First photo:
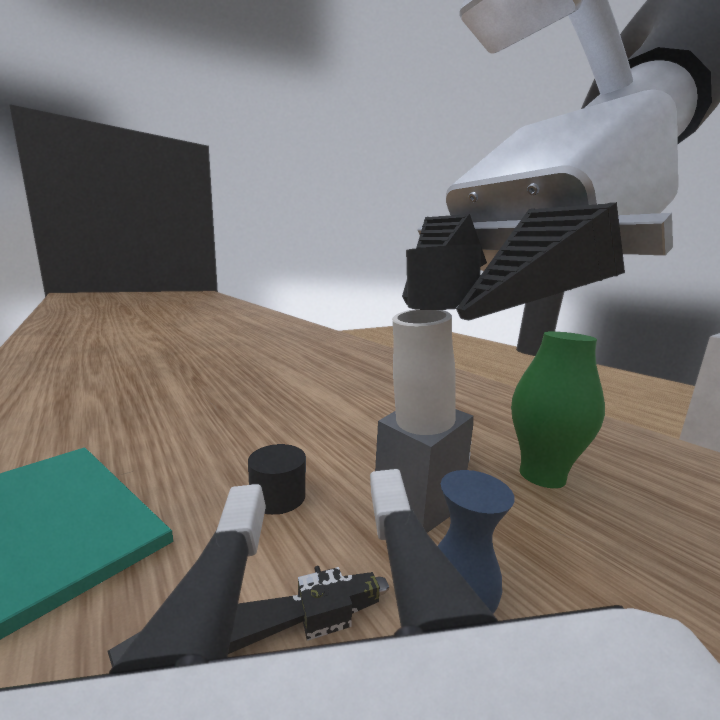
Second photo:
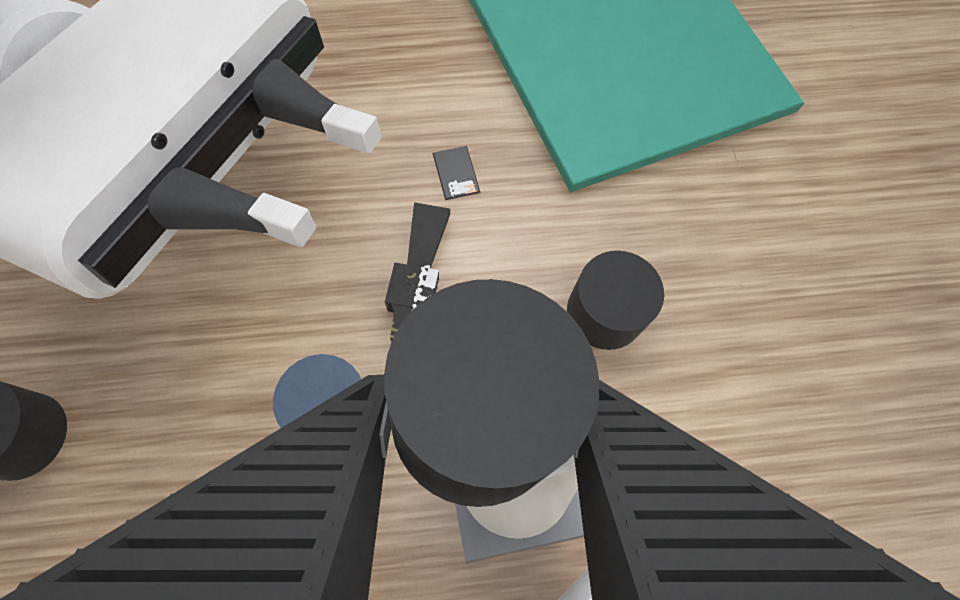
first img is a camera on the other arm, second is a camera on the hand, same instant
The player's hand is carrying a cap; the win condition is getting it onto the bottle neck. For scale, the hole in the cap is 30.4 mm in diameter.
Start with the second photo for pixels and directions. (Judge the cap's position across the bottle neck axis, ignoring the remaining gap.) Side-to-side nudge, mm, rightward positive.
10.1 mm
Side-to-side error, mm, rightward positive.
-10.1 mm
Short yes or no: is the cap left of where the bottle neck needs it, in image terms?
Yes
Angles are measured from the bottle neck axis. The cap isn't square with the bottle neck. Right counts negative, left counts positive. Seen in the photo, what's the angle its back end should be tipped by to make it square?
6°
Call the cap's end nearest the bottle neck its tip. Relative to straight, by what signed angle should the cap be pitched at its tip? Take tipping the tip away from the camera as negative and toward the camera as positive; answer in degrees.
+5°
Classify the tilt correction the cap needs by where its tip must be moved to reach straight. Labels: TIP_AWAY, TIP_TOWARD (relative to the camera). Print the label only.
TIP_TOWARD
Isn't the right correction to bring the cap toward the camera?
No
